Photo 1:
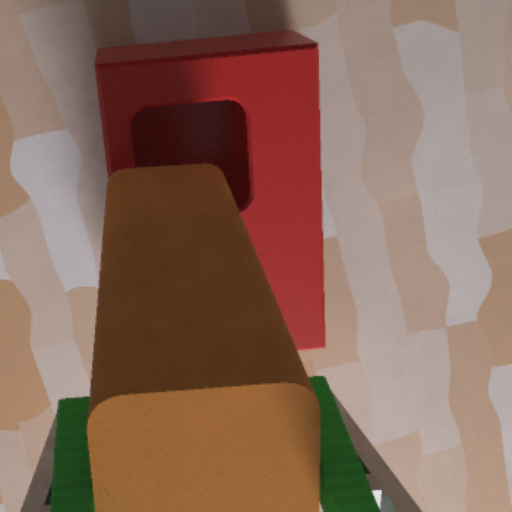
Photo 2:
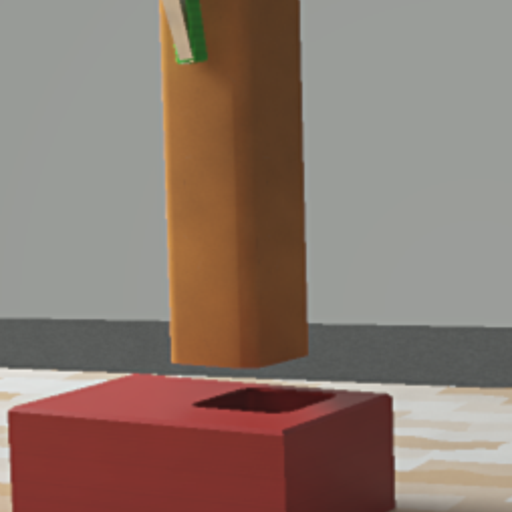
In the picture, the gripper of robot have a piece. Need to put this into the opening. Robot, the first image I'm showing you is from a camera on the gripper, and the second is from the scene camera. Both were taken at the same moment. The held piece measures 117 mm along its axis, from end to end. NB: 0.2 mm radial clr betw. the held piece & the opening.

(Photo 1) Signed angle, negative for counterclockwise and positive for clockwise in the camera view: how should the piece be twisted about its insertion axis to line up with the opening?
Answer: -2°

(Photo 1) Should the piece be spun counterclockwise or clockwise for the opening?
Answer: Counterclockwise

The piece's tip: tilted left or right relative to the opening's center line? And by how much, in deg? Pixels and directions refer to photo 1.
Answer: right, 1 degree

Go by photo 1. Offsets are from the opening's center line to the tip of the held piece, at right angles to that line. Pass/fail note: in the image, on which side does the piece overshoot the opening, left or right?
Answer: Left

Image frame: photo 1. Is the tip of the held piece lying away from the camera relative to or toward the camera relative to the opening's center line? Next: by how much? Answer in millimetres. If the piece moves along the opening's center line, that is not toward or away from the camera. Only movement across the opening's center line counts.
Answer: away, 13.1 mm

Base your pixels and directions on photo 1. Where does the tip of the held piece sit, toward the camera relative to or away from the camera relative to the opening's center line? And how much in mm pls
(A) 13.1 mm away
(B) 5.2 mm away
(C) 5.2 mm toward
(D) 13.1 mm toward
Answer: A
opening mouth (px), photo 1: (191, 160)
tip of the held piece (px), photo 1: (168, 222)
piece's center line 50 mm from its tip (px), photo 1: (178, 295)
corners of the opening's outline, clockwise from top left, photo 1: (128, 109), (245, 98), (251, 209), (140, 220)
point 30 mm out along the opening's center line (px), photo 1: (202, 190)
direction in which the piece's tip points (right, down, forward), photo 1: [-0.06, -0.33, 0.94]
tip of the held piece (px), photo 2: (240, 358)
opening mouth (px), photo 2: (265, 399)
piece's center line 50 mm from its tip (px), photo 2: (236, 201)
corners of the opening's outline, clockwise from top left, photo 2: (187, 405), (249, 386), (341, 394), (283, 413)
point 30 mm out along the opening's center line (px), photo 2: (262, 304)
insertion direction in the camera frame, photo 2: [0.02, 0.99, 0.14]
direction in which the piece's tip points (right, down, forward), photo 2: [0.01, 0.99, 0.13]
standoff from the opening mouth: 10.8 mm
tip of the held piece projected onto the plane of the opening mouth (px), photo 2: (241, 391)
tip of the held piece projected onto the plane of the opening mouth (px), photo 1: (165, 210)

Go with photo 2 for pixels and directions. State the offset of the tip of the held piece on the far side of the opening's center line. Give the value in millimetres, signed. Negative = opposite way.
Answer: 15.7
